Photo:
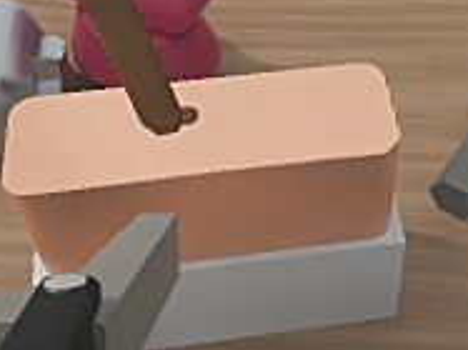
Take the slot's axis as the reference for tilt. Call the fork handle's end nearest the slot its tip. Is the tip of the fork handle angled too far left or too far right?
Too far right
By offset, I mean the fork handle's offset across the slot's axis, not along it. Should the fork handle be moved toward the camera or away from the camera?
away from the camera
